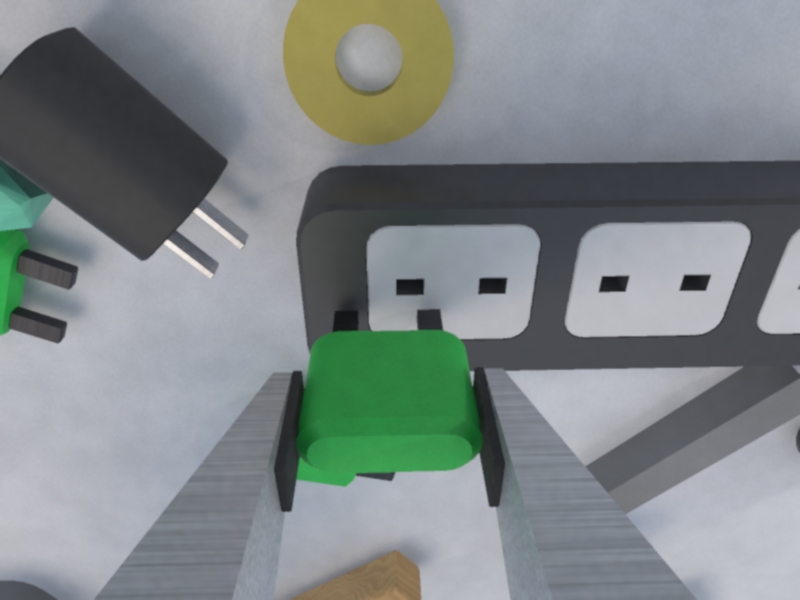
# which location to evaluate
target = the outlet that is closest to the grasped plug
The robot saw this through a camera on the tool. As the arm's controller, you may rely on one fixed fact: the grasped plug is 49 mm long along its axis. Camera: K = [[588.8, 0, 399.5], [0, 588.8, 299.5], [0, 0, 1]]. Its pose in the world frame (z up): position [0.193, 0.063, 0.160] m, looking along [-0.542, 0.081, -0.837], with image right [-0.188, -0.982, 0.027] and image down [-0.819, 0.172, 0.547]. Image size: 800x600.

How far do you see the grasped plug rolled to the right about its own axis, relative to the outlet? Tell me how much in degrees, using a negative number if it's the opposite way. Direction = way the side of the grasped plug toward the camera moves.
0

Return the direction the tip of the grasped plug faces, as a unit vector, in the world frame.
[0.00, 0.00, -1.00]

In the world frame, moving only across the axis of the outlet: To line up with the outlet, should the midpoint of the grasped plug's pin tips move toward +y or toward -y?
-y

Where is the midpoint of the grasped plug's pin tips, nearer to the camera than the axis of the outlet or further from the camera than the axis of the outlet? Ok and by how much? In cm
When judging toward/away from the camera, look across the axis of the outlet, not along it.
further, 0.60 cm

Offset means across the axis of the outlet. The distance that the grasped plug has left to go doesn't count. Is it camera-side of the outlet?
No.

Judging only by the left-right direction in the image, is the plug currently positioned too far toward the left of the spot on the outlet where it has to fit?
Yes

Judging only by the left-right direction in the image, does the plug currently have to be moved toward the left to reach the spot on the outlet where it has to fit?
No

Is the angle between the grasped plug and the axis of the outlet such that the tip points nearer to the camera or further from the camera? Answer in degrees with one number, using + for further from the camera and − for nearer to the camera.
0

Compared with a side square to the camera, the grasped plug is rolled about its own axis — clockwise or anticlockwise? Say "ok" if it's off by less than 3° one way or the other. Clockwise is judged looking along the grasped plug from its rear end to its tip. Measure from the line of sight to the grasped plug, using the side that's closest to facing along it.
ok

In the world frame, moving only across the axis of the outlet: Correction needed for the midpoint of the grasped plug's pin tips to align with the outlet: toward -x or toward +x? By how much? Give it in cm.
+x, 0.44 cm

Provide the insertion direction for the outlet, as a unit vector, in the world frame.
[0.00, 0.00, -1.00]
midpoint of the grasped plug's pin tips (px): [387, 315]
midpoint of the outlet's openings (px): [451, 286]
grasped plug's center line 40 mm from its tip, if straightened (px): [389, 421]
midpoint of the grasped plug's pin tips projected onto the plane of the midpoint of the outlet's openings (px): [387, 311]
